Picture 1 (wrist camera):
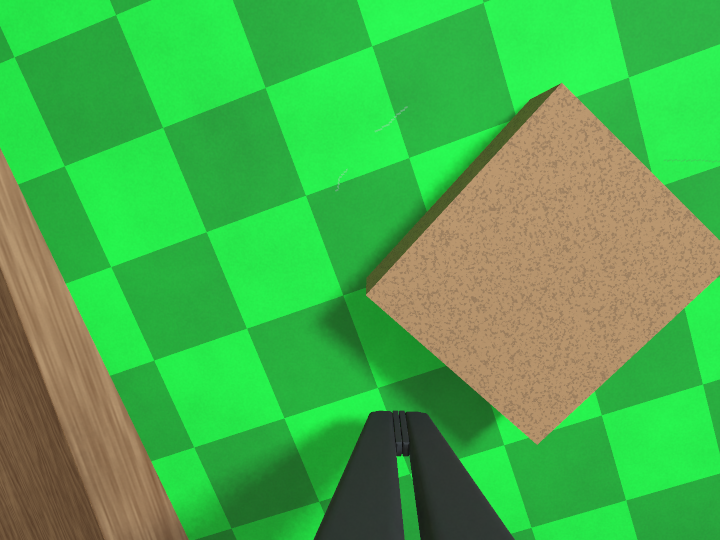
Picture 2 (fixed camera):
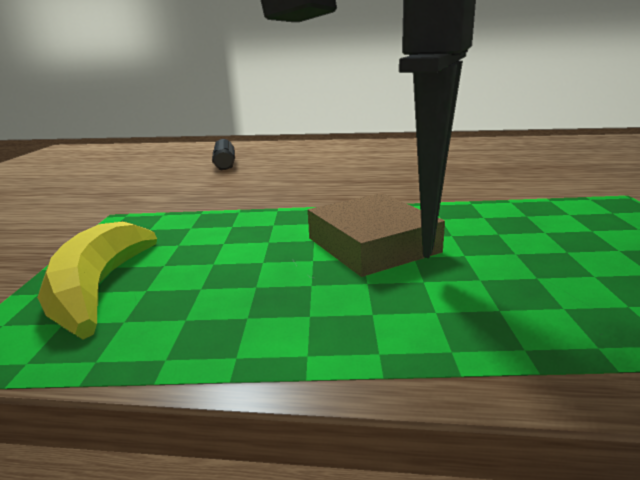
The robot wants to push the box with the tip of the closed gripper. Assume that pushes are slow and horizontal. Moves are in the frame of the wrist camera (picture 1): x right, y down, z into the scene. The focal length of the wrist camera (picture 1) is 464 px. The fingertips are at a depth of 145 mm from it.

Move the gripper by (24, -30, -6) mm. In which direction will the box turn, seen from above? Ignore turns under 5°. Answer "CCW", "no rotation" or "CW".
no rotation

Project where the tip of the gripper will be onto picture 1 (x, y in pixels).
(481, 323)
